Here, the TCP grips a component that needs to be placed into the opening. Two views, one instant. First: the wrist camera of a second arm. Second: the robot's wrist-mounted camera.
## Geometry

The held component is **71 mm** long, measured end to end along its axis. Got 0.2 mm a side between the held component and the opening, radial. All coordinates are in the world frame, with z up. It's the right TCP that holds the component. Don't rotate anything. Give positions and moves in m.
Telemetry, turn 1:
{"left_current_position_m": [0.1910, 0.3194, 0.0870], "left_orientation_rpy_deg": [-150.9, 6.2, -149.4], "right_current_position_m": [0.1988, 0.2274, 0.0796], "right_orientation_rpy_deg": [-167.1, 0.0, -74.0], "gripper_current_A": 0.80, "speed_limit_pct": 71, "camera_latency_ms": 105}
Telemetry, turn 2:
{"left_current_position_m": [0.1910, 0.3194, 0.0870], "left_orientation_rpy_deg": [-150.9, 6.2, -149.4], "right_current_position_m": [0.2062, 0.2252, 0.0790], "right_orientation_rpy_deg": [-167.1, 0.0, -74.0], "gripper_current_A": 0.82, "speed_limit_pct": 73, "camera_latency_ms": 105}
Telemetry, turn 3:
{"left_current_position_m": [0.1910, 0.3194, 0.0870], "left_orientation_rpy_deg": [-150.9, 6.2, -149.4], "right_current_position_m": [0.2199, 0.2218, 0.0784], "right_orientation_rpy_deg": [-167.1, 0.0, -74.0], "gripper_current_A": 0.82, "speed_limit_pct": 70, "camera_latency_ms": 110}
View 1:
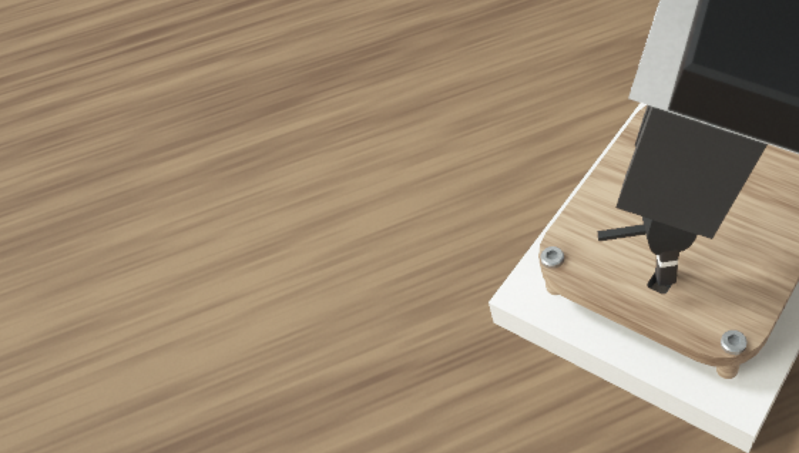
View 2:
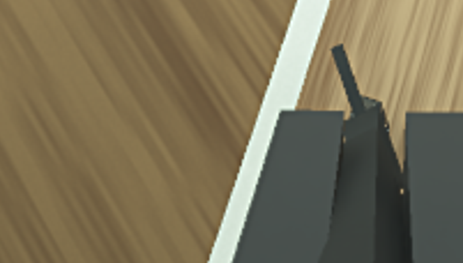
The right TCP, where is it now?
[0.2199, 0.2218, 0.0784]
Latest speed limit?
70%
